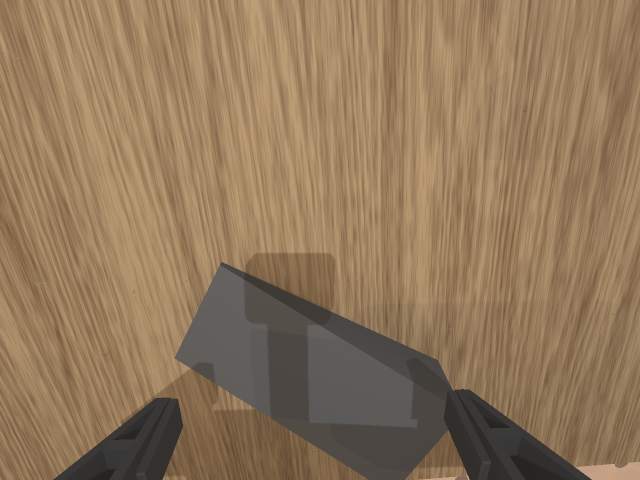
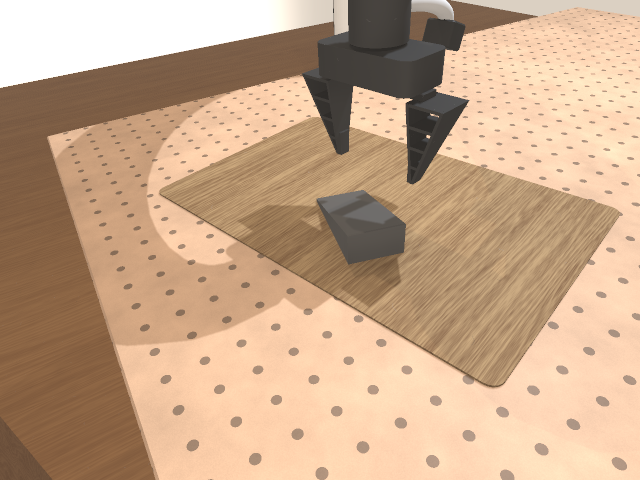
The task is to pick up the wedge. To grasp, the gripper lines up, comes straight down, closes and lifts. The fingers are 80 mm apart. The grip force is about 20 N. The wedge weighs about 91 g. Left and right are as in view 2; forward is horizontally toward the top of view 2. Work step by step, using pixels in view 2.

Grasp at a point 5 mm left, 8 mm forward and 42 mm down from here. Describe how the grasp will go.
Open fingertips: [341, 186] and [401, 214]
Their height above the table: 13 mm
Way in: clear.
The fingers overlap it by 4 mm from their tips.
They meet a corner or a slope.
That's too steep for friction to hold.
Answer: It slips out as the fingers close.
